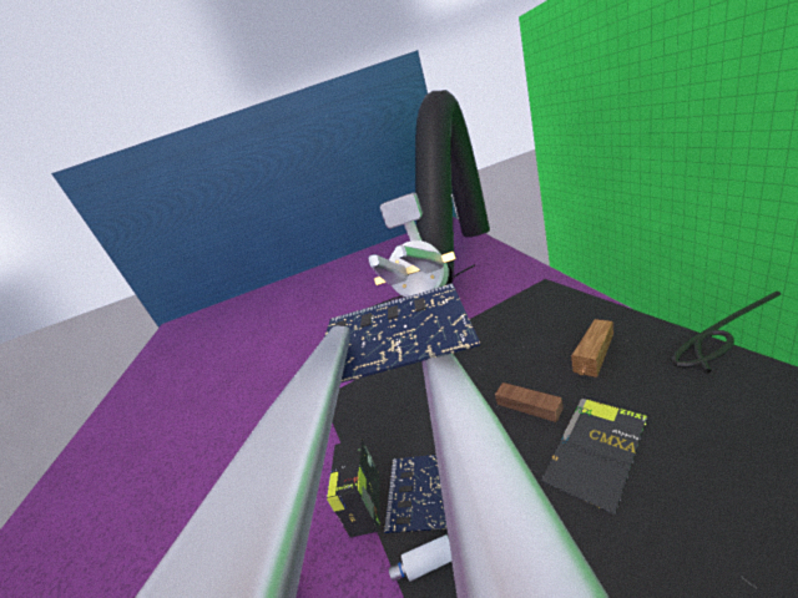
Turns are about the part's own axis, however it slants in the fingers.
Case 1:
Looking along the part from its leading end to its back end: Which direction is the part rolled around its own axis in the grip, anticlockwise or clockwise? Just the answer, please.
clockwise
